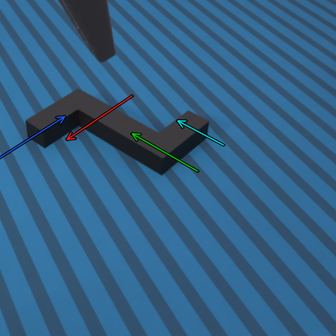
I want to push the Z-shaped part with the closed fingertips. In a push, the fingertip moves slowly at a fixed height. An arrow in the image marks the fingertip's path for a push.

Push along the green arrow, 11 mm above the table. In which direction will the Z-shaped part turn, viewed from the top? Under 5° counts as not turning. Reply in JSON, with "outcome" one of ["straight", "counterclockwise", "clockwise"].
{"outcome": "straight"}
